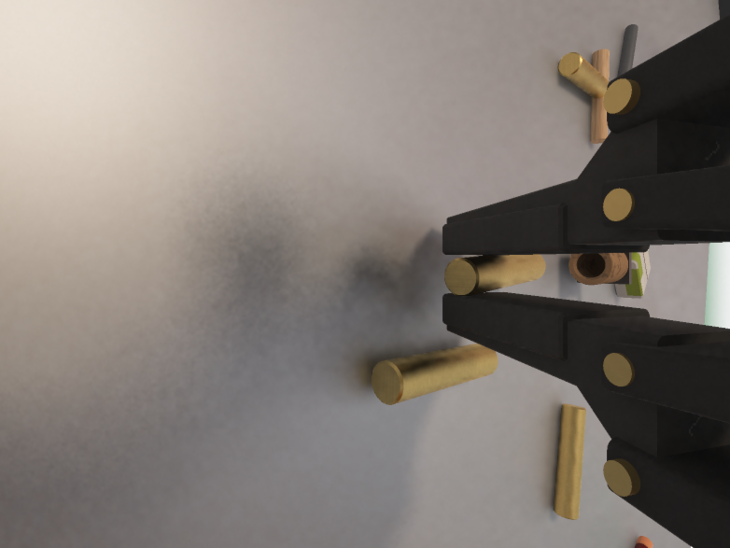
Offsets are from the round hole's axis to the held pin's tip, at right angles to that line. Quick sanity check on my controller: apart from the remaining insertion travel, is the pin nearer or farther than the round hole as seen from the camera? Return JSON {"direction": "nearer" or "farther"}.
{"direction": "farther"}
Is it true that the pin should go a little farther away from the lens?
No
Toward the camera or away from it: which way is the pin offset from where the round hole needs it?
Away
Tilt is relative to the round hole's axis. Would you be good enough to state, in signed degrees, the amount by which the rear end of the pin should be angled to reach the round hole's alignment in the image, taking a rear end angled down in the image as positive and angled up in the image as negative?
-3°
